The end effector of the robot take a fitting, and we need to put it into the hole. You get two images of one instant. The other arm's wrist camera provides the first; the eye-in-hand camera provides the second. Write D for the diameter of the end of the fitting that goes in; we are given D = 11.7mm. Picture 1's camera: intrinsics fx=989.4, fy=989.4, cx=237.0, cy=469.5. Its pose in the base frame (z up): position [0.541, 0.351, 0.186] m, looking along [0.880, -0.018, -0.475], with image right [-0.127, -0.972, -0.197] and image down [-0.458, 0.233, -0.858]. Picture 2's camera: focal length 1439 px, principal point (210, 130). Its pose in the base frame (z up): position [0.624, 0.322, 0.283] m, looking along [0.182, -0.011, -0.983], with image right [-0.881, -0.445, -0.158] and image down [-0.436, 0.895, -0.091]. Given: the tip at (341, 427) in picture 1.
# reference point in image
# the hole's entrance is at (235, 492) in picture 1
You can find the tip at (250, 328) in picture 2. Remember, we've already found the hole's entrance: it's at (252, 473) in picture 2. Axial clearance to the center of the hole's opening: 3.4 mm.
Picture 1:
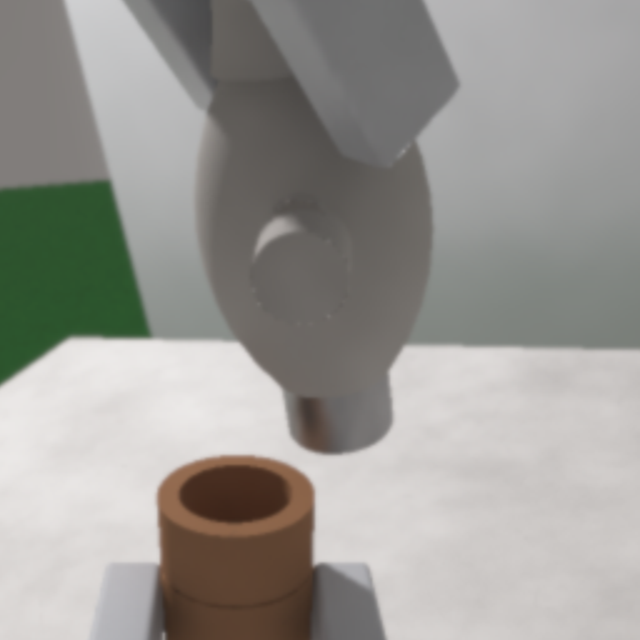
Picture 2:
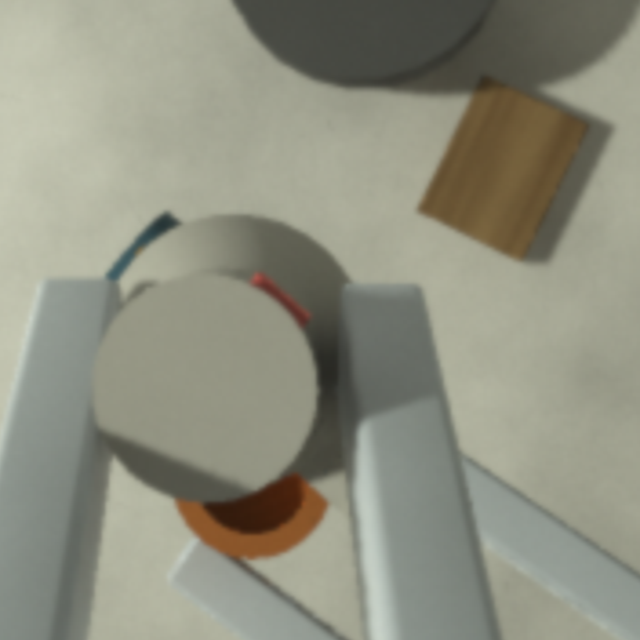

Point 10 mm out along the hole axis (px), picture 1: (234, 407)
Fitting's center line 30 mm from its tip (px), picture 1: (304, 159)
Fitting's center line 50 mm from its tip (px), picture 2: (210, 380)
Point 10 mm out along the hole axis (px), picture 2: (250, 472)
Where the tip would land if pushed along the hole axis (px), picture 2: (251, 332)
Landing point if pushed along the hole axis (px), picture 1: (340, 453)

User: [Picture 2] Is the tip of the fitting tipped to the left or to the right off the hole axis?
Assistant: Right

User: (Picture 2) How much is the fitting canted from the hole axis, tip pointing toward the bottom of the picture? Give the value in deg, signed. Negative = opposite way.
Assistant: -10

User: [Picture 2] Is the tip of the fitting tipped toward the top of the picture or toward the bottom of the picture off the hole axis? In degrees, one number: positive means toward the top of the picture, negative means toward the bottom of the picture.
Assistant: 10

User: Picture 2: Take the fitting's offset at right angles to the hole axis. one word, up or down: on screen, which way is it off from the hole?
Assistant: up

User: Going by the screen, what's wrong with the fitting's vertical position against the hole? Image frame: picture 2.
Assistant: It's high

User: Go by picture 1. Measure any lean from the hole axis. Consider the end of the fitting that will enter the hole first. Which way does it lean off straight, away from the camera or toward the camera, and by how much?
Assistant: Away from the camera, 4°

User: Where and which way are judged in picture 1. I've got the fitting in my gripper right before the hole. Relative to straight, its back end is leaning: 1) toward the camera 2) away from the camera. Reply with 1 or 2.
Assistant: 1
